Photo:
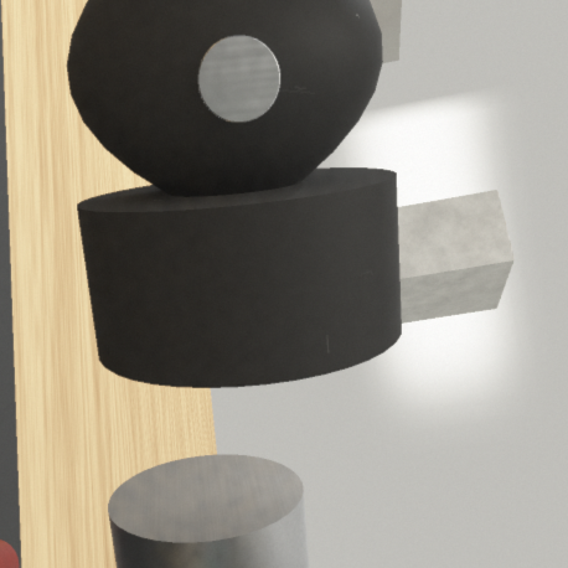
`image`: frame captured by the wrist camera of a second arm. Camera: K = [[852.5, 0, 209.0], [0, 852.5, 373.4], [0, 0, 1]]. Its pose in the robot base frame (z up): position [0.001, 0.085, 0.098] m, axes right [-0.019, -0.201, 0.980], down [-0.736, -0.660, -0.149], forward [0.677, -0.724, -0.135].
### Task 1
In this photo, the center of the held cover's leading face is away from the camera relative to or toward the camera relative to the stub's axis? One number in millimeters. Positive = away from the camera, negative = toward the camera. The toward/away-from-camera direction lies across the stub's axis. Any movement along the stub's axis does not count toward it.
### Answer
0.2
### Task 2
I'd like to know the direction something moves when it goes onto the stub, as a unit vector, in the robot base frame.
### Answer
[-0.50, -0.86, -0.08]
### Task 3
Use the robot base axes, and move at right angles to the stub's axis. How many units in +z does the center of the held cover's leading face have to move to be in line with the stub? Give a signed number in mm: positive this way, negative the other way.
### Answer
-7.0
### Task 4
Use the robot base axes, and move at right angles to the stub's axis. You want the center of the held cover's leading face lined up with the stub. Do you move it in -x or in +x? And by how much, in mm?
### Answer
-x, 0.5 mm
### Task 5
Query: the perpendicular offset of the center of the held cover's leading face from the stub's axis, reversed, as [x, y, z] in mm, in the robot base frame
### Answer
[-0.5, 1.0, -7.0]
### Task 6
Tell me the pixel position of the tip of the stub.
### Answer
(205, 493)
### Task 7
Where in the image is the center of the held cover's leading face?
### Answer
(248, 339)
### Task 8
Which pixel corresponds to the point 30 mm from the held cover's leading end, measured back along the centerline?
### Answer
(224, 68)
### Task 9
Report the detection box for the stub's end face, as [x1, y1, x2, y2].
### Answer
[108, 454, 303, 542]
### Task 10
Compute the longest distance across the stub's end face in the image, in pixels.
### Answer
197 px
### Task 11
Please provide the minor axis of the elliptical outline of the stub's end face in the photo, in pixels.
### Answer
85 px
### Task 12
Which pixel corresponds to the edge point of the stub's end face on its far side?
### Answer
(204, 455)
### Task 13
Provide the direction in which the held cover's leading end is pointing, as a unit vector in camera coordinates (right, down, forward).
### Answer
[0.10, 0.95, 0.30]
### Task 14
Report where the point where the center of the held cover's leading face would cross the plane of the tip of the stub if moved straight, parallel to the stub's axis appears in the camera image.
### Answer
(261, 487)
